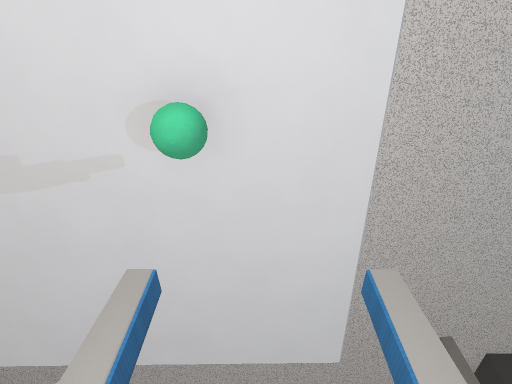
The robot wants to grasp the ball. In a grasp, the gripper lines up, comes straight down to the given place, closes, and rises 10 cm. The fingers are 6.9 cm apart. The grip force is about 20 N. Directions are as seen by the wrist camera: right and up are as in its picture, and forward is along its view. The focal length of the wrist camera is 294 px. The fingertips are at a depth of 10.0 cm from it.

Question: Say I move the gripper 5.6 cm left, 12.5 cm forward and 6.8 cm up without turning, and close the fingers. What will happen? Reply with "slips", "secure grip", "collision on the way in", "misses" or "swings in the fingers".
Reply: secure grip
